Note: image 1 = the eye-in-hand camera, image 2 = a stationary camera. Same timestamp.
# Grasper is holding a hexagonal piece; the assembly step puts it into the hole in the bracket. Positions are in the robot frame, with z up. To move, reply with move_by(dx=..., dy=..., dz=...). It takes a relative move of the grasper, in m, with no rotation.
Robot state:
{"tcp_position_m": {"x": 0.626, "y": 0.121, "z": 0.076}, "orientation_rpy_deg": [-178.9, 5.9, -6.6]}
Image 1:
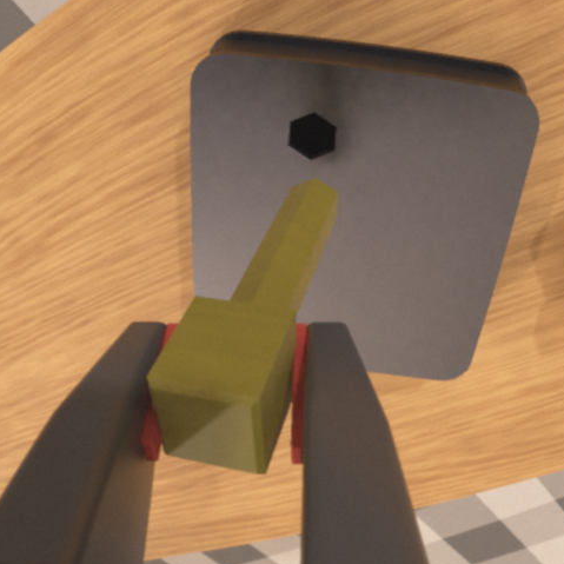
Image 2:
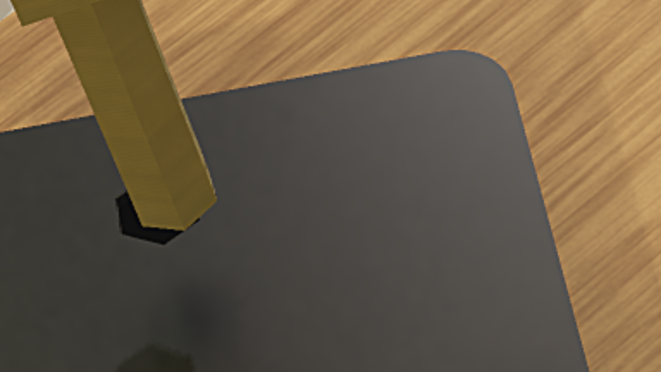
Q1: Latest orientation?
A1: [-178.9, 5.9, -6.6]
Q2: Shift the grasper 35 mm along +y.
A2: move_by(dx=0.000, dy=0.035, dz=0.000)
